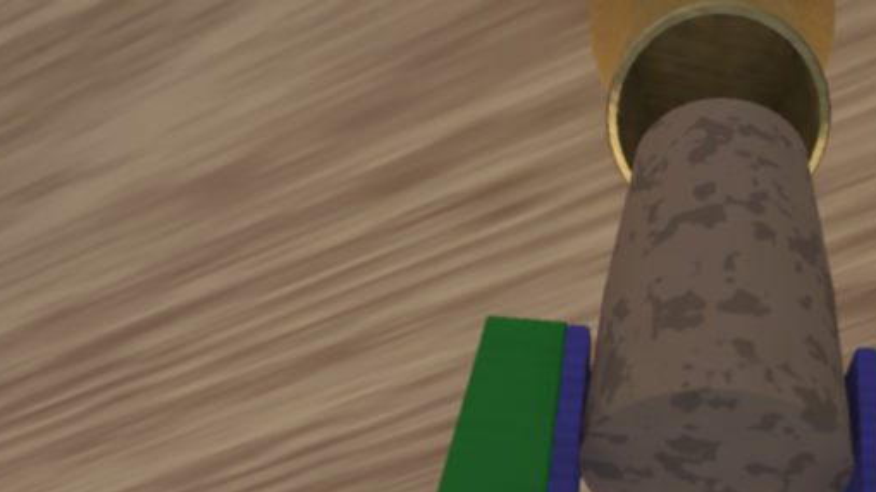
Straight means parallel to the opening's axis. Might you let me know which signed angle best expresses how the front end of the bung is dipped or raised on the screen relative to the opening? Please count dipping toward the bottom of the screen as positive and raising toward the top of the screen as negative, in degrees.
-24°
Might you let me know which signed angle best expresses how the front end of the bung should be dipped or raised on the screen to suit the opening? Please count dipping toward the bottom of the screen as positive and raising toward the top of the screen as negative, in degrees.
+24°
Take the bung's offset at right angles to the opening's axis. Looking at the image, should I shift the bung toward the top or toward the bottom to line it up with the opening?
Shift it toward the top of the image.
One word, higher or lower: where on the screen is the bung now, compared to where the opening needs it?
lower
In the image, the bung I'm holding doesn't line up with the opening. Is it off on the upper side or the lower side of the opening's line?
lower
